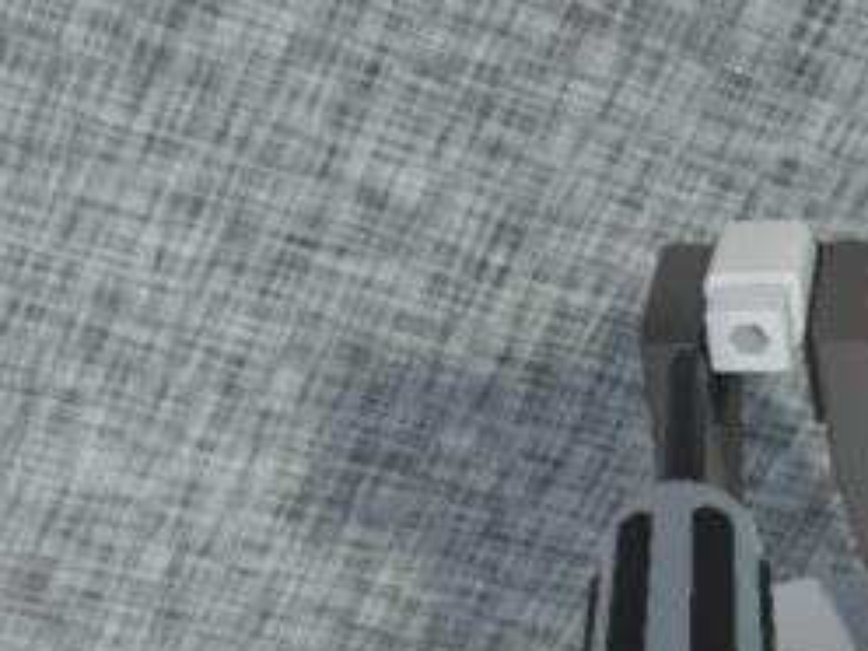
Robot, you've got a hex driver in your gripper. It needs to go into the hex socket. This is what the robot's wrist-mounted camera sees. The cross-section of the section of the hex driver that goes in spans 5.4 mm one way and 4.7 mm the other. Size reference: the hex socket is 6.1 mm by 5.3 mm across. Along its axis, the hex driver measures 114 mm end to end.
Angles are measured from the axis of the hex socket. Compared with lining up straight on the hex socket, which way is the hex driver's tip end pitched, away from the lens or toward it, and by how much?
Away from the lens, 14°

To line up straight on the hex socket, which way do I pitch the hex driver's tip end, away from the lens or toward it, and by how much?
Toward the lens, 14°

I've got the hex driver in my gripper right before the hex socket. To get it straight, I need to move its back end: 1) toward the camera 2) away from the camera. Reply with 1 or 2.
2

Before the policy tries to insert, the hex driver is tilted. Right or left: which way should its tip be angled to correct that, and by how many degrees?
Right, 6 degrees

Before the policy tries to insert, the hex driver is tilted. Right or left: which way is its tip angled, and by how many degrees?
Left, 6 degrees

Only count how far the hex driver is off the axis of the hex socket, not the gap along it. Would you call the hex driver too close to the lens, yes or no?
No

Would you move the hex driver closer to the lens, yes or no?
Yes

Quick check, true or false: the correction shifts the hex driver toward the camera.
True

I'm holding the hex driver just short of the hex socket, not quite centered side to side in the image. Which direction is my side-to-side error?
Leftward.
